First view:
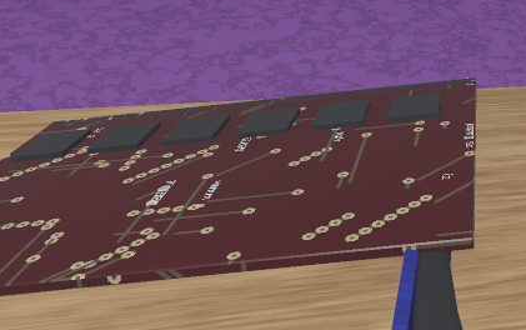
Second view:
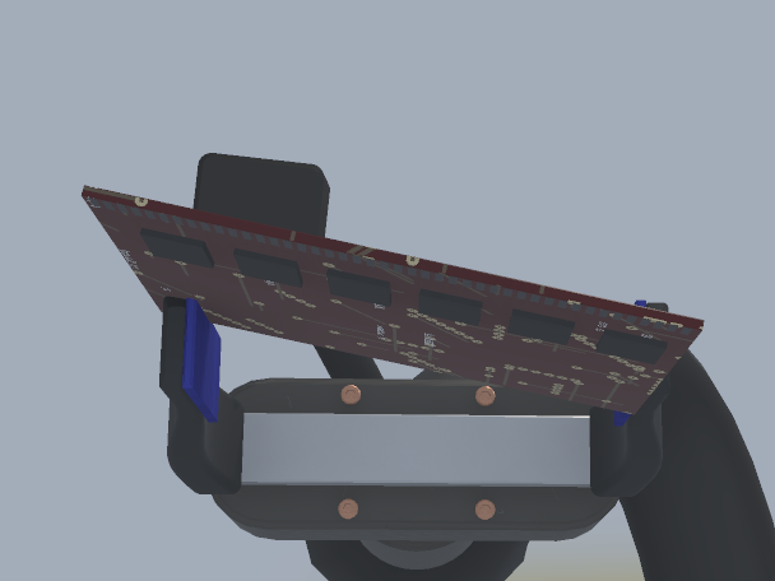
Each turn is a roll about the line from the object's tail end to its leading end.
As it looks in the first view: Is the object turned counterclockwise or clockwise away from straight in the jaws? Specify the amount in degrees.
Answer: 11.9° counterclockwise

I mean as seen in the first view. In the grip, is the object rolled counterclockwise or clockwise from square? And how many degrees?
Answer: 11.9° counterclockwise

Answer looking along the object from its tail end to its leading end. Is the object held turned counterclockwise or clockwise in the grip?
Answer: counterclockwise

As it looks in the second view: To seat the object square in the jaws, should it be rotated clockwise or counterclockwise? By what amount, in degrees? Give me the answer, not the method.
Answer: 11.9° counterclockwise
